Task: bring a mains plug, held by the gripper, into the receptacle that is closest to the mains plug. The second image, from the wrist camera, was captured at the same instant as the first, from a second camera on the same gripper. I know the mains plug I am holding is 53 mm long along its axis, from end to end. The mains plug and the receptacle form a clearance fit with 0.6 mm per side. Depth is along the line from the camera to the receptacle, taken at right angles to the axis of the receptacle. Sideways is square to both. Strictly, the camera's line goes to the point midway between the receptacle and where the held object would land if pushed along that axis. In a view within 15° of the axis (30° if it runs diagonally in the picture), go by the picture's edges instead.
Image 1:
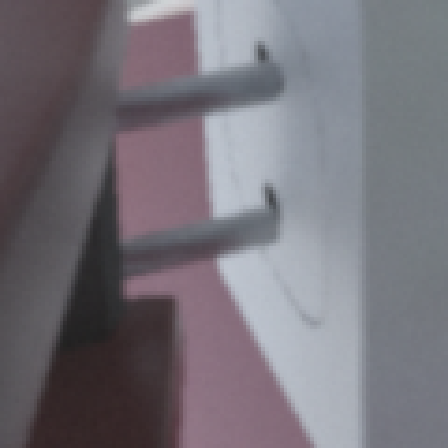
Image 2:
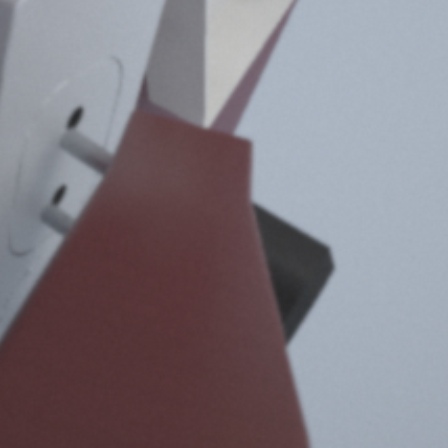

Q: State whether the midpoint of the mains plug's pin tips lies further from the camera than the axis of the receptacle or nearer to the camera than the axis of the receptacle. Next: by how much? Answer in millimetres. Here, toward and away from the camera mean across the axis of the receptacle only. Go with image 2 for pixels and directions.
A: nearer, 3 mm

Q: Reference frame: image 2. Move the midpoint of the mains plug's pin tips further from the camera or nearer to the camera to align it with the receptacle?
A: further

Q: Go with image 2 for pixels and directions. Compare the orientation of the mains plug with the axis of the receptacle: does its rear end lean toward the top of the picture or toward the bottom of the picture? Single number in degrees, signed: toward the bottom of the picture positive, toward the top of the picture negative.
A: 4

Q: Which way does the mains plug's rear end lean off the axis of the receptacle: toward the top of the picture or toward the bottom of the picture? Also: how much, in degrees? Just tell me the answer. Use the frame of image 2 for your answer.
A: down, 4 deg
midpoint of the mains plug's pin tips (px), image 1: [276, 154]
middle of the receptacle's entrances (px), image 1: [268, 138]
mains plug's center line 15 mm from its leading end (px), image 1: [141, 184]
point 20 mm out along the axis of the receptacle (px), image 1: [92, 180]
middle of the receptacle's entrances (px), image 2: [66, 159]
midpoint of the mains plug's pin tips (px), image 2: [55, 175]
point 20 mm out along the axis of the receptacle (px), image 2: [153, 208]
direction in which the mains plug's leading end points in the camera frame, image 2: [-0.85, -0.48, 0.20]
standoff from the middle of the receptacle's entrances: 1 mm
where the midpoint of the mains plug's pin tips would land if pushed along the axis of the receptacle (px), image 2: [51, 173]
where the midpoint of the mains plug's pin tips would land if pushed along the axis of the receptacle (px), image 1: [283, 152]
